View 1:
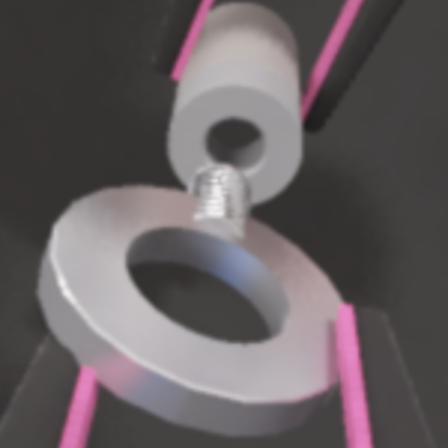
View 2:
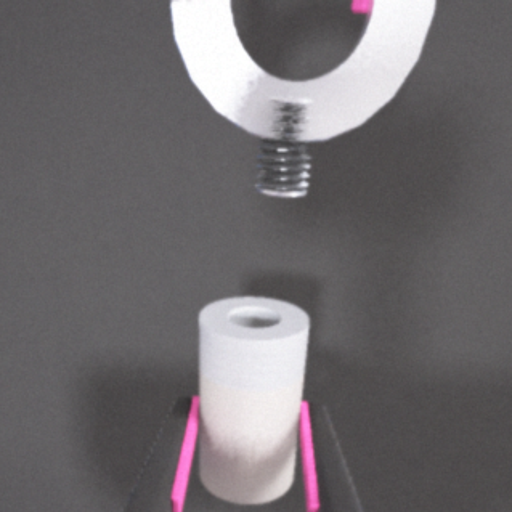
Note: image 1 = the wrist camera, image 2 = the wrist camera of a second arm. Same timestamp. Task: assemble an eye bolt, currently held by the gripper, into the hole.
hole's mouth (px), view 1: (235, 147)
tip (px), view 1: (220, 191)
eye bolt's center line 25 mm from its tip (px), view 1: (204, 281)
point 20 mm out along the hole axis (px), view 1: (231, 202)
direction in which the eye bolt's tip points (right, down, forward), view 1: [0.06, -0.55, 0.84]
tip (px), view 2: (280, 191)
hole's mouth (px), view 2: (254, 316)
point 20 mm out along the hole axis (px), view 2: (258, 225)
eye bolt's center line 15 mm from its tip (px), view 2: (290, 101)
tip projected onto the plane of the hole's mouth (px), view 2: (271, 327)
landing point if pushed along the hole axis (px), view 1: (227, 115)
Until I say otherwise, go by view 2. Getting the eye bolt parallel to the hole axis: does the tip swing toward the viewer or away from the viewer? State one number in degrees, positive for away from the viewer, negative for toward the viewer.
1
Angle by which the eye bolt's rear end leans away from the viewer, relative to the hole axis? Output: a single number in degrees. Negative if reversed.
1
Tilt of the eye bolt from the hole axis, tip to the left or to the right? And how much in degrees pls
2° left
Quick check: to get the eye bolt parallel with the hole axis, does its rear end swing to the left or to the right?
left
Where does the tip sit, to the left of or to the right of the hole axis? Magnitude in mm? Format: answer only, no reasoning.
3.8 mm right
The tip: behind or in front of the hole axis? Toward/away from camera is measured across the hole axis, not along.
in front
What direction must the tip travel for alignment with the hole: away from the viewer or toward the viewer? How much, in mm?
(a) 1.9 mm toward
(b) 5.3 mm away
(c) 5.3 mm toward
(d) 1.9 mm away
b
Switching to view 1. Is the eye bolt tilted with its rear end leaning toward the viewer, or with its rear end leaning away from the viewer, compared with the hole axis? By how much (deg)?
0°
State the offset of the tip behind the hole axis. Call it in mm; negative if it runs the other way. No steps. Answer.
-6.3
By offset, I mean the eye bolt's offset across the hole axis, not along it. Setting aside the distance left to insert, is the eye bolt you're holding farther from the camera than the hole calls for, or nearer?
Nearer
